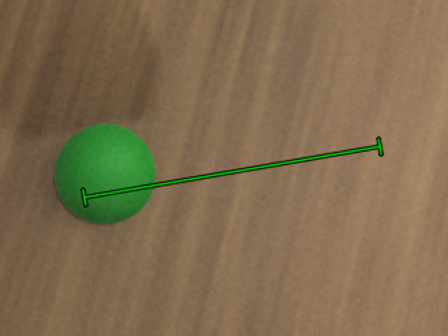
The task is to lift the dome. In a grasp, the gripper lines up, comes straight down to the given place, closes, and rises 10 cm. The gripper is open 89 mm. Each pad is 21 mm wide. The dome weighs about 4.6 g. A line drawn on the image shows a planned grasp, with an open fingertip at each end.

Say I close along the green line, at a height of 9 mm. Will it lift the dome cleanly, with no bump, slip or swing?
No
